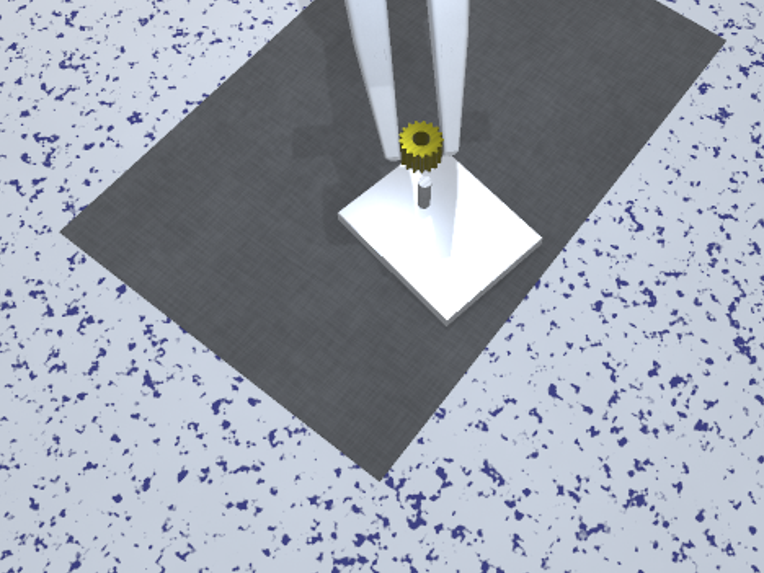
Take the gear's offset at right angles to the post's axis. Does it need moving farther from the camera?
Yes.
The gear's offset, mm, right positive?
-2.8 mm
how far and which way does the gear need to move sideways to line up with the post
2.8 mm right
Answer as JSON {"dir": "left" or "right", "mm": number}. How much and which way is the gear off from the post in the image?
{"dir": "left", "mm": 2.8}
